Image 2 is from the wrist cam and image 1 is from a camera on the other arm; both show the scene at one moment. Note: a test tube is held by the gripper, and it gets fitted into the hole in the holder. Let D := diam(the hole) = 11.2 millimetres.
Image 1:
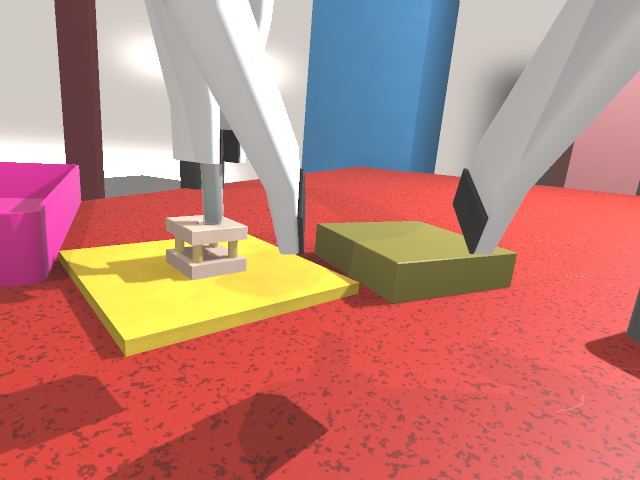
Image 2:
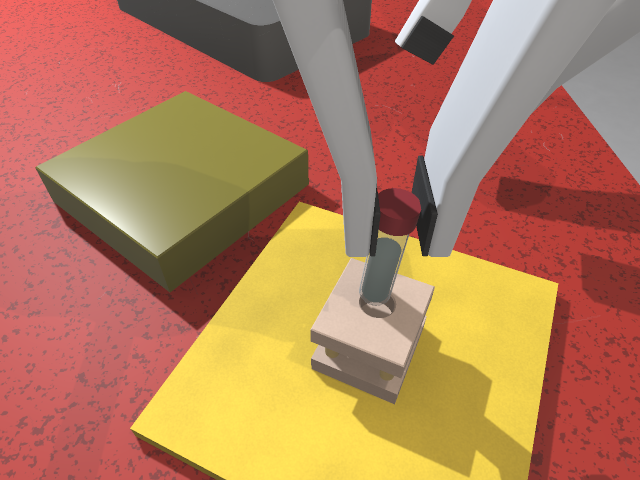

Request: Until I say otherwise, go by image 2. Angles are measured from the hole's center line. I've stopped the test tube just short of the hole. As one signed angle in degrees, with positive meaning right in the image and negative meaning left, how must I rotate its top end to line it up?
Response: -4°
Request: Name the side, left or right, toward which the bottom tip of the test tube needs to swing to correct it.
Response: right
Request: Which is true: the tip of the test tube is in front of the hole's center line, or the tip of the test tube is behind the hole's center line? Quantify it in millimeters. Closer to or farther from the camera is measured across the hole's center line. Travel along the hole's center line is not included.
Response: Behind, 3 mm
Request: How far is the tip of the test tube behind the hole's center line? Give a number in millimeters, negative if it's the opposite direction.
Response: 3
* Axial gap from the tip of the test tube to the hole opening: 1 mm
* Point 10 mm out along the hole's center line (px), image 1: [207, 203]
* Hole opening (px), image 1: [207, 222]
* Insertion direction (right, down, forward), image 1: [-0.08, 0.97, 0.25]
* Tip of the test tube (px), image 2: [374, 294]
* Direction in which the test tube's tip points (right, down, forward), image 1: [-0.04, 0.95, 0.31]
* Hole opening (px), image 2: [377, 302]
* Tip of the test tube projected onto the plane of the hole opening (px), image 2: [374, 295]
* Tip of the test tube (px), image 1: [213, 222]
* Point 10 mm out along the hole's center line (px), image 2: [380, 283]
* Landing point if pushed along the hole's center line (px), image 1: [213, 223]
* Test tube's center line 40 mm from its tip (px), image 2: [397, 205]
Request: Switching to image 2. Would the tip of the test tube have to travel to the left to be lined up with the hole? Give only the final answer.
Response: No
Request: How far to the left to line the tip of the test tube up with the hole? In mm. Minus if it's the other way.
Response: -1
